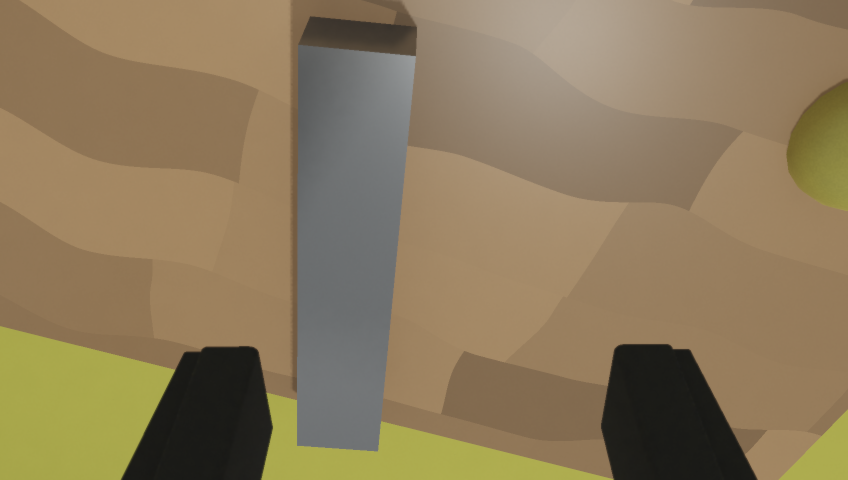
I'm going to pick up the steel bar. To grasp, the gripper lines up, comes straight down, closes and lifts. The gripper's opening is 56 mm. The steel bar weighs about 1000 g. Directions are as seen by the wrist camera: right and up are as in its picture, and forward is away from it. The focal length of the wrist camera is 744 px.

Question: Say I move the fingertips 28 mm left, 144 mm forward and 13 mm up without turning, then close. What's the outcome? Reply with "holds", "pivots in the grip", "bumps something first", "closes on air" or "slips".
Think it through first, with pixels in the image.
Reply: Open fingertips: (274, 271) and (430, 270)
Their height above the table: 10 mm
Way in: clear.
The fingers overlap it by 15 mm from their tips.
Width at the pads: 34 mm
Once gripped, the pads press on it about 5° from head-on.
Weight: about 1000 g
Center of mass: (348, 264), 5 mm horizontally from the middle of where it's gripped
The pads can hold that.
Answer: holds

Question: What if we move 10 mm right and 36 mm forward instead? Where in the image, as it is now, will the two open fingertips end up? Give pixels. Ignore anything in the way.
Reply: (347, 355) and (610, 353)

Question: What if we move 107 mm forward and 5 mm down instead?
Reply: (340, 337) and (521, 335)

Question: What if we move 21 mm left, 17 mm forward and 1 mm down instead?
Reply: (172, 377) and (469, 375)
